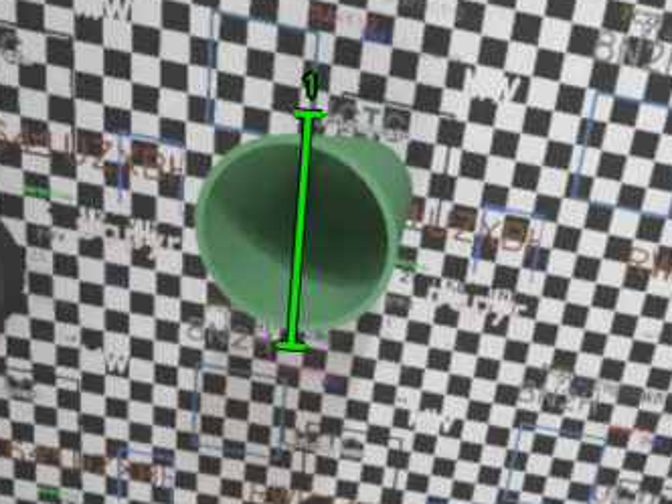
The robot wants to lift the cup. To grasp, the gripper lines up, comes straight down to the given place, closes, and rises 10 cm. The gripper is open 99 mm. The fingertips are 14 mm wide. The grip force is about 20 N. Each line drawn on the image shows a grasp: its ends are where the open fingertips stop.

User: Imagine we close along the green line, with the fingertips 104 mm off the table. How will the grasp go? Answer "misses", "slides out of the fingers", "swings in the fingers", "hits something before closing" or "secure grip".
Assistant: secure grip
